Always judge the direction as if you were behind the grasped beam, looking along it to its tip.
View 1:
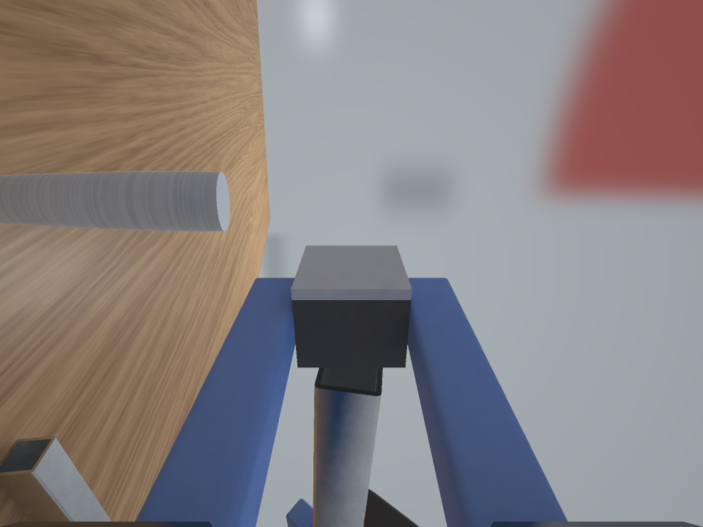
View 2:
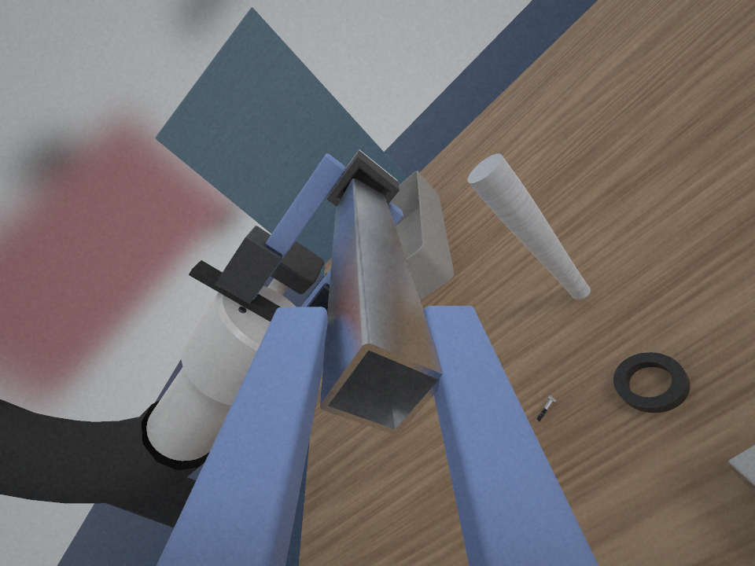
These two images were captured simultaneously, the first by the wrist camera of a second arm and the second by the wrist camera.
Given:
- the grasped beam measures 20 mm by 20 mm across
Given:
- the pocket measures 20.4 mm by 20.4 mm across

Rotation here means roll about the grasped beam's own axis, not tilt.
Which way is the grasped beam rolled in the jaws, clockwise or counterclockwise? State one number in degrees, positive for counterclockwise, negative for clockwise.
-31
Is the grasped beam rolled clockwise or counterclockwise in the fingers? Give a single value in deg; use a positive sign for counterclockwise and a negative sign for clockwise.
-31
